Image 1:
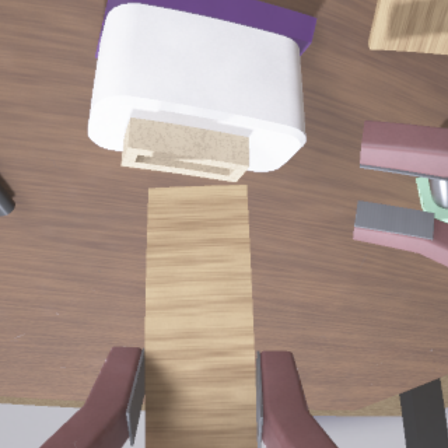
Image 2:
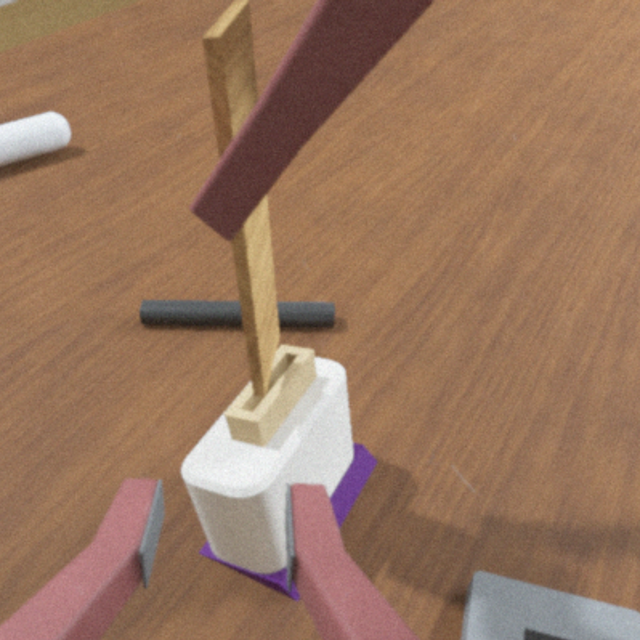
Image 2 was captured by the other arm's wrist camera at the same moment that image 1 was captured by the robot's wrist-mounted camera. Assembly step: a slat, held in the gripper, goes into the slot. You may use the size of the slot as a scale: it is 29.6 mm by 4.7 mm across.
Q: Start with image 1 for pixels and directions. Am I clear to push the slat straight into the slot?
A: Not yet. Swing the slat's back end 5° farther from the camera, pivoting on its tip. Turn it 20° clockwise, as seen from its back end. Shift the slat 4 mm left and 1 mm farther from the camera. Then slide it straight in.
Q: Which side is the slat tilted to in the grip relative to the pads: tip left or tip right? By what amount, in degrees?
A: 3° left
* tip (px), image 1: (197, 188)
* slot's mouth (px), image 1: (185, 165)
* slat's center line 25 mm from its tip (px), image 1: (198, 267)
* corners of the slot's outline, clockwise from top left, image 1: (137, 154), (234, 169), (229, 176), (134, 162)
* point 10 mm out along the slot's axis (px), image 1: (183, 195)
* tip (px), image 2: (267, 365)
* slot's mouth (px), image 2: (270, 380)
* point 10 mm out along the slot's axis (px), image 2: (264, 353)
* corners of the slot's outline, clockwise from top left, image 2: (286, 352), (299, 354), (253, 412), (239, 409)
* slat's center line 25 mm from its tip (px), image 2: (258, 287)
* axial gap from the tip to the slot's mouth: 8 mm
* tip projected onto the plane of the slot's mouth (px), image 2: (272, 388)
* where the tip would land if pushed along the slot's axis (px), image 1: (198, 163)
